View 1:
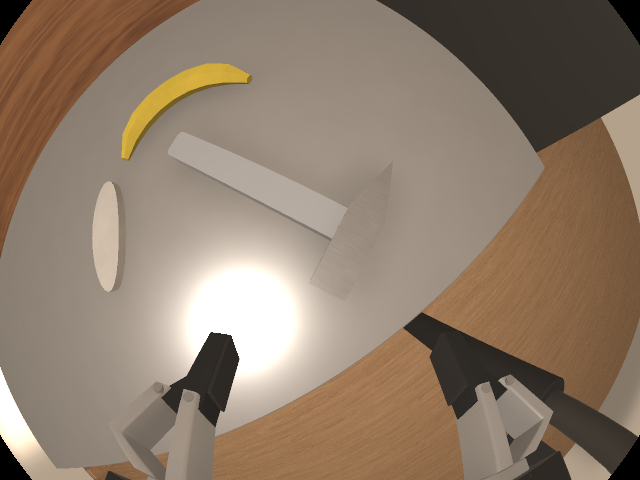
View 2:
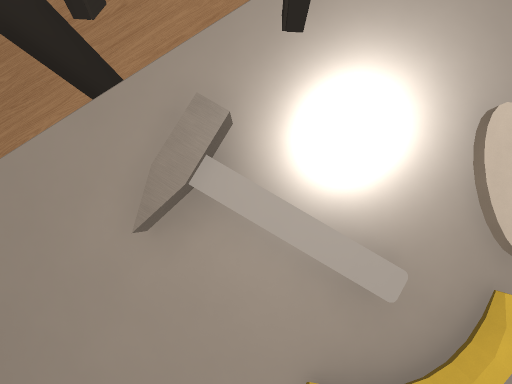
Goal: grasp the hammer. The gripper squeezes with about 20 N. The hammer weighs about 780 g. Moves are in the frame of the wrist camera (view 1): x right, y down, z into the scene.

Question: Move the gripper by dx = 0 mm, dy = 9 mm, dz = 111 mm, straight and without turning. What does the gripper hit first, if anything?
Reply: The table

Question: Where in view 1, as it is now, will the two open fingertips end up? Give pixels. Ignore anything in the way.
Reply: [275, 306] and [381, 306]

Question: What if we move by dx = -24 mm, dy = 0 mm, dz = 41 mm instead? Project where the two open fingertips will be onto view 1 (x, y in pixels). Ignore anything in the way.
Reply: [224, 318] and [375, 323]

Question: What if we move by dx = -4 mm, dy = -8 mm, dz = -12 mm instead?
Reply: [217, 342] and [440, 341]
